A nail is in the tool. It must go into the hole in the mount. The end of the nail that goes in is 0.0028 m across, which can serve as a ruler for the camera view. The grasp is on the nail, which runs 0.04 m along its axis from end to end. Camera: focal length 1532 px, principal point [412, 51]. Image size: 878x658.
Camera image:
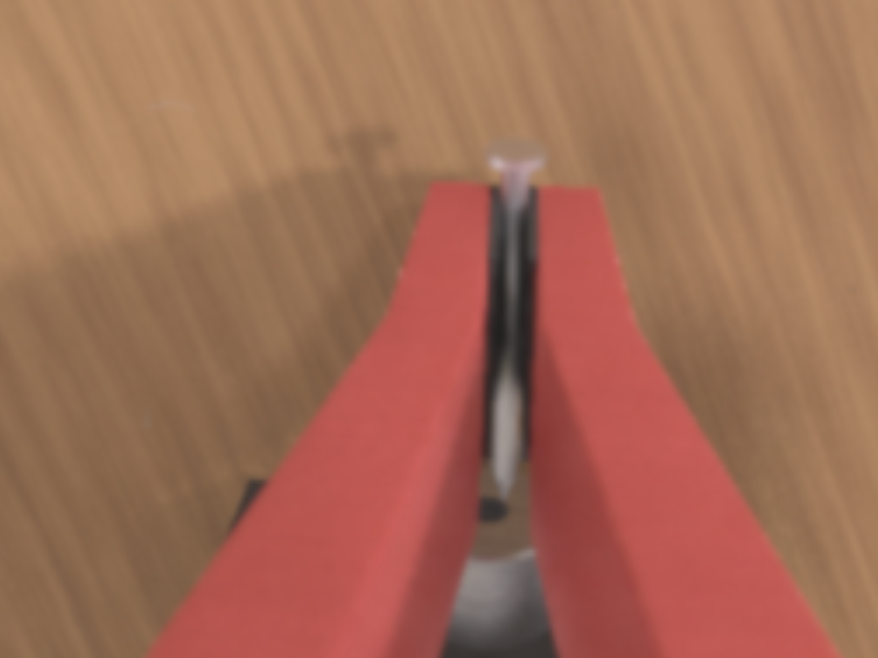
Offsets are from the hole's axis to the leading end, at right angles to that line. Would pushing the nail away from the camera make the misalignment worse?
No
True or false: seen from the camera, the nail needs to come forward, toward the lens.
False
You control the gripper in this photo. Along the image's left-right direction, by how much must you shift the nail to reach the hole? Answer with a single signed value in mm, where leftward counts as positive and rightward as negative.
+1.8 mm
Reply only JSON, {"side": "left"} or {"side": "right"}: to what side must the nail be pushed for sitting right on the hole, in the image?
{"side": "left"}
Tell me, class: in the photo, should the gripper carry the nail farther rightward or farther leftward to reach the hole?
It should carry it farther leftward.
